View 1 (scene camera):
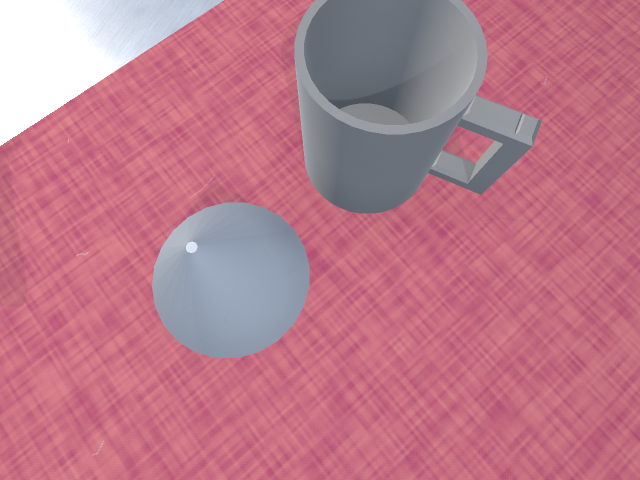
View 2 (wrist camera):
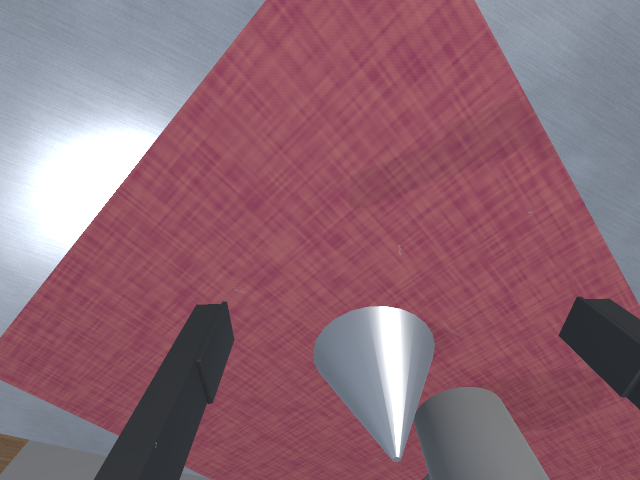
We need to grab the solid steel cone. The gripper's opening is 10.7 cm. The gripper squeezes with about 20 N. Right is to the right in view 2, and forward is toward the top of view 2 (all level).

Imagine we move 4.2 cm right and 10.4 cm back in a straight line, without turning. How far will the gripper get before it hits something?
All the way
